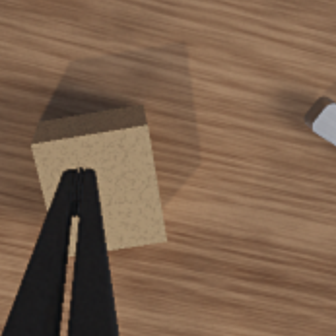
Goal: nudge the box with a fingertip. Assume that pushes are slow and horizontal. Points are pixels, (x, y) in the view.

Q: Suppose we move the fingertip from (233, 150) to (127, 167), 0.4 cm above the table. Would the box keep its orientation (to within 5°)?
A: Yes.
